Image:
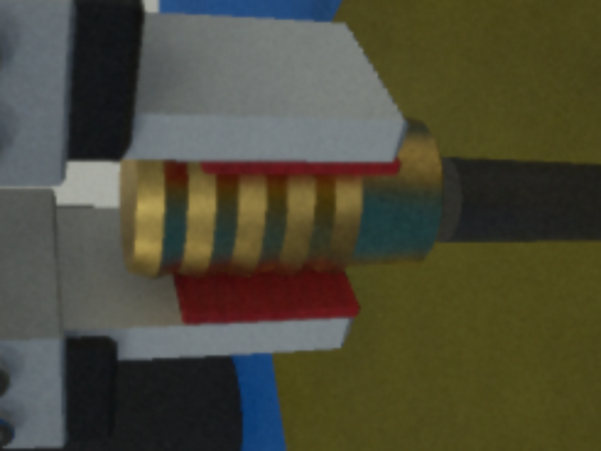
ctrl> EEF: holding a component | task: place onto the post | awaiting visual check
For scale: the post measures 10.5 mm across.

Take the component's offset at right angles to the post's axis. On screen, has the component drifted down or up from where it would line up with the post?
Up
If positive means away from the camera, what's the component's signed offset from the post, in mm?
-7 mm
